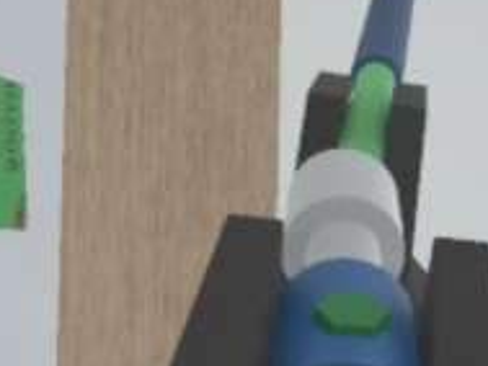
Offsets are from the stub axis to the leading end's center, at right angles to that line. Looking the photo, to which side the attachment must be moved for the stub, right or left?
Right
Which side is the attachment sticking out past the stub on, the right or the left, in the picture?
left
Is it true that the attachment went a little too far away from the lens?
No
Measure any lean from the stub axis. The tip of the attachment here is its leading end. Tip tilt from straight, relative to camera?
5° away from the camera.
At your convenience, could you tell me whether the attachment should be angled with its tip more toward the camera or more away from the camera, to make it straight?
Toward
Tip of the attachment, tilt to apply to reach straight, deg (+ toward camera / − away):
5°
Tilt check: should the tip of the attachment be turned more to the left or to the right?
right
